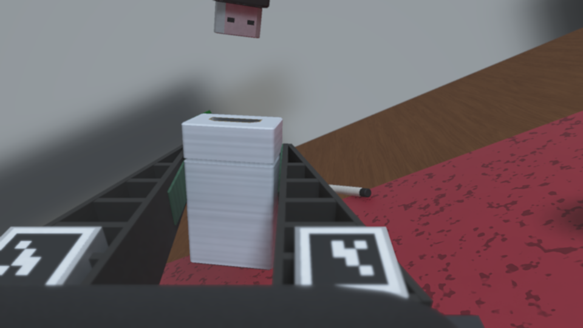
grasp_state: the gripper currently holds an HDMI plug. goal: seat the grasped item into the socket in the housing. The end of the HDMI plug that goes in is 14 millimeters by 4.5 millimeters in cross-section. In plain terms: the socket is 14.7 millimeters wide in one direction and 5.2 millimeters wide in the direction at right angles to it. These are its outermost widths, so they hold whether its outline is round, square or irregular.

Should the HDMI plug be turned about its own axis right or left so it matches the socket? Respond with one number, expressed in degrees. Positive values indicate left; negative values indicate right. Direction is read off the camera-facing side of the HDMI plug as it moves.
31
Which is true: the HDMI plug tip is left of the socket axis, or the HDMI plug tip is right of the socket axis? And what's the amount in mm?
right, 1.4 mm
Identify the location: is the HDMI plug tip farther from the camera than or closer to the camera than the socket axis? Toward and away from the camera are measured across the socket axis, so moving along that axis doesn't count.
farther
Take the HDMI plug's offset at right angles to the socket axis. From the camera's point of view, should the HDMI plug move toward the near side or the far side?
Toward the near side.
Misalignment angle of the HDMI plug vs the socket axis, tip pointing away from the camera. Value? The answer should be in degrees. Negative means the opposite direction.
3
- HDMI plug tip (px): (237, 35)
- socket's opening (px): (234, 120)
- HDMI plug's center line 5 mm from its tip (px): (239, 18)
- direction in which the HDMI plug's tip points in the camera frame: [-0.13, 0.93, 0.34]
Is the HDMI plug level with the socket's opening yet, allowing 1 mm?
no
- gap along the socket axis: 23.8 mm
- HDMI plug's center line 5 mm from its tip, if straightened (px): (237, 18)
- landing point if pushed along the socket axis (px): (239, 112)
